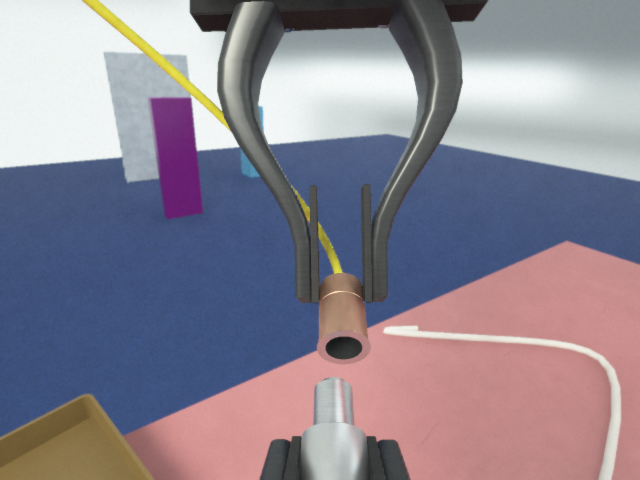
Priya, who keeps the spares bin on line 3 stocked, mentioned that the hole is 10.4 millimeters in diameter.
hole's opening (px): (343, 348)
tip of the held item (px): (333, 384)
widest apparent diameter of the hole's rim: 37 px
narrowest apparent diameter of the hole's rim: 23 px
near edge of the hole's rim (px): (343, 336)
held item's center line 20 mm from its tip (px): (334, 466)
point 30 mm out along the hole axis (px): (349, 462)
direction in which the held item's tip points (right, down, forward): [0.03, -0.60, 0.80]
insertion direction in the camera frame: [0.02, -0.60, 0.80]
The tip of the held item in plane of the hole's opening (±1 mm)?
no
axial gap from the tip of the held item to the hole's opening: 9.7 mm
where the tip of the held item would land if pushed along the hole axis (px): (332, 353)
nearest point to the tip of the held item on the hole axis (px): (345, 379)
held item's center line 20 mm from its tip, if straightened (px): (335, 466)
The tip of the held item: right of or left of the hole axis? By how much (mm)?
left, 3.2 mm
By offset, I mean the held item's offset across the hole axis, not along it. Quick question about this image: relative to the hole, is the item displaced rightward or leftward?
It's displaced leftward.
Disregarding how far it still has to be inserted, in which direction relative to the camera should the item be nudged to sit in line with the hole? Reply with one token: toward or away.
toward
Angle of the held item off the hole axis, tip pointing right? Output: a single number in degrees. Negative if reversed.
0
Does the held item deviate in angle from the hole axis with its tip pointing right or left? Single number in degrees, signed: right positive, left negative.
0
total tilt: 0°
